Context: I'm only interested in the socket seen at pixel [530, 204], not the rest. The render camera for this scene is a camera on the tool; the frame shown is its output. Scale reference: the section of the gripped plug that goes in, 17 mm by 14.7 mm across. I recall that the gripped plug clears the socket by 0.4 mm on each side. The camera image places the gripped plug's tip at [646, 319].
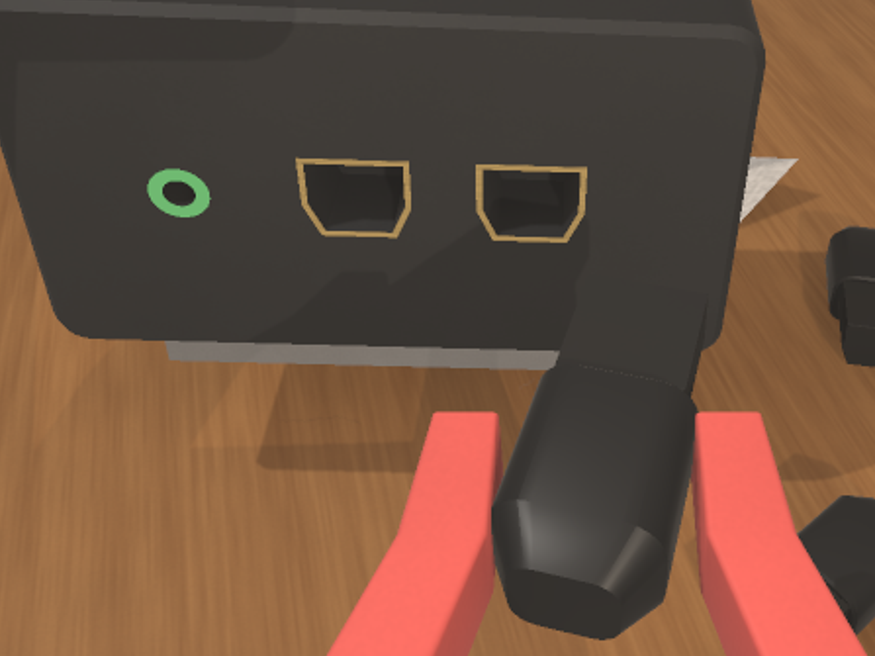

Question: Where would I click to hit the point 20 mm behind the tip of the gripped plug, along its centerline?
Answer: [614, 429]
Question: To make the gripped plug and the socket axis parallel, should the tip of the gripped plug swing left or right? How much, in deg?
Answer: 15 degrees left
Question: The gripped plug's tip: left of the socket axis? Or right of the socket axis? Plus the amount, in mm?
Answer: 18.5 mm right
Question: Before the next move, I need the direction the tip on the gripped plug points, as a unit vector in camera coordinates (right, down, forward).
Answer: [0.24, -0.57, 0.78]
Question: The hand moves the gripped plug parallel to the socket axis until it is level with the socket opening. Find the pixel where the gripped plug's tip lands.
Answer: [633, 142]
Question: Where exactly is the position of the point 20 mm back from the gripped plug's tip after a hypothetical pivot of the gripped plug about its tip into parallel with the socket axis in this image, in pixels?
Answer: [654, 431]
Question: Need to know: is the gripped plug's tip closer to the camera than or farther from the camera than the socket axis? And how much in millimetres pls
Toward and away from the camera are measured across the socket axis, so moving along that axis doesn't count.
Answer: 13.9 mm closer
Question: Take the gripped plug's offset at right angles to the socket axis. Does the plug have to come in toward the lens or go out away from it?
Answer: out
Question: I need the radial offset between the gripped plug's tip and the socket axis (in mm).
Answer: 23.2
